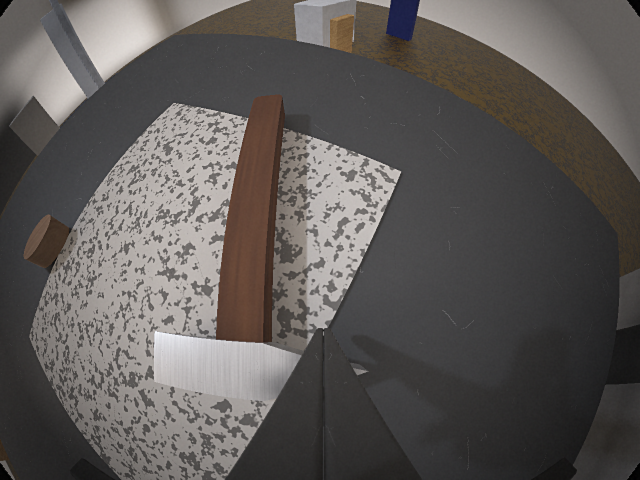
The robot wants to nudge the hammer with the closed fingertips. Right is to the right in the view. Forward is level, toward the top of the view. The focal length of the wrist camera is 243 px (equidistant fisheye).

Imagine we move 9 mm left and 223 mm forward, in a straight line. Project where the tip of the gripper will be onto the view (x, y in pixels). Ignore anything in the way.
[312, 77]

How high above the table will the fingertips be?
18 mm

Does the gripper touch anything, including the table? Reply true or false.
false

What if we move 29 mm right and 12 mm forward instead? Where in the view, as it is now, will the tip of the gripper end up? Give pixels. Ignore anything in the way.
[378, 306]
